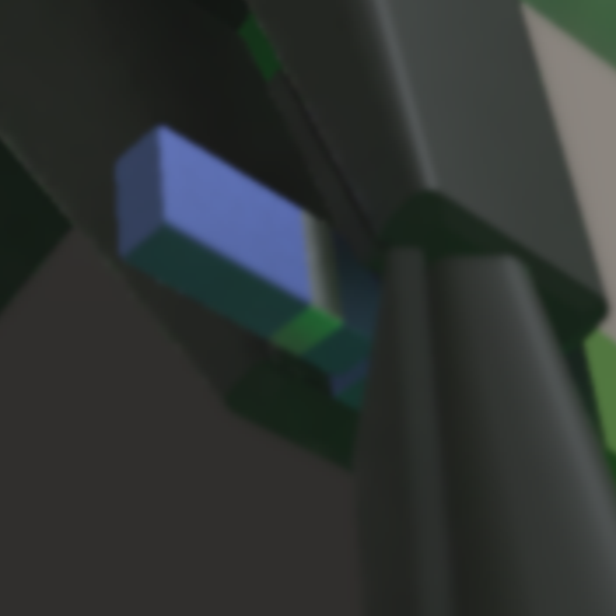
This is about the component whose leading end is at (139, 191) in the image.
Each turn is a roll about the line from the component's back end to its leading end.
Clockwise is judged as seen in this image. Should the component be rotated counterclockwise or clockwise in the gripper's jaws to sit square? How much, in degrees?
counterclockwise, 16 degrees

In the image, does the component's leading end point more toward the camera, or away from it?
toward

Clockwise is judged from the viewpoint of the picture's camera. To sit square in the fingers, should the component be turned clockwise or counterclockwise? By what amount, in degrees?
counterclockwise, 16 degrees
